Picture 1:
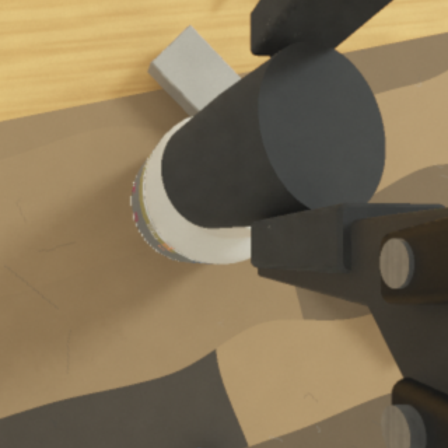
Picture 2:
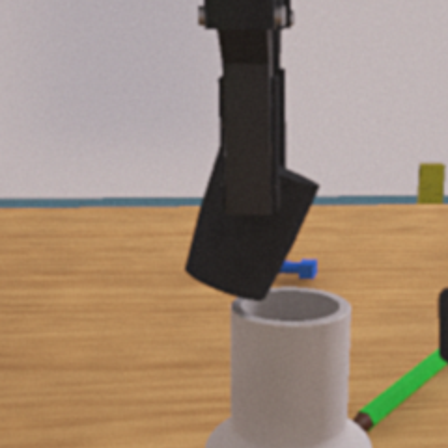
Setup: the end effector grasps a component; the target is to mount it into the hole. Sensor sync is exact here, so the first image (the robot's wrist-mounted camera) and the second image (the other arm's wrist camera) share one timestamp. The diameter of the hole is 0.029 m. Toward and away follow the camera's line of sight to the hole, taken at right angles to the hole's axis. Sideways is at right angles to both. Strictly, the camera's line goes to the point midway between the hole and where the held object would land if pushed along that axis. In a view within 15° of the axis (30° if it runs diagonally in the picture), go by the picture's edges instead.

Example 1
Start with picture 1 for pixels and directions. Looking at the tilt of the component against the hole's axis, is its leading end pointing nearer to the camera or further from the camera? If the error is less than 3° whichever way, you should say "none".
nearer
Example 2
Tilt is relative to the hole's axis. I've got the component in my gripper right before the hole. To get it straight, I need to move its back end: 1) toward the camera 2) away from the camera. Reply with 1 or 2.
1
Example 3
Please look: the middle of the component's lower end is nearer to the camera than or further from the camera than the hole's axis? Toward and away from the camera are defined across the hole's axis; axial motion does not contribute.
nearer
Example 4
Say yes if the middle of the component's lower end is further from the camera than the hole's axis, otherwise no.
no
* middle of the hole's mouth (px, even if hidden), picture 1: (272, 163)
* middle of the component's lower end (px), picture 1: (207, 175)
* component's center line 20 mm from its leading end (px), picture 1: (265, 152)
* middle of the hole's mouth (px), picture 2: (290, 304)
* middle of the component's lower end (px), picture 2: (225, 282)
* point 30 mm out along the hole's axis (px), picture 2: (292, 204)
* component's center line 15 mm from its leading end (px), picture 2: (243, 234)
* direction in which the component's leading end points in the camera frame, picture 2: [-0.36, 0.91, 0.17]
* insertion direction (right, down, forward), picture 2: [-0.02, 0.96, 0.27]
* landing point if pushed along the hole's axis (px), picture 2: (225, 308)
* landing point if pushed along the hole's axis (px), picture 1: (199, 180)
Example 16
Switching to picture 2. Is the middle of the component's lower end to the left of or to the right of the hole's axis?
left
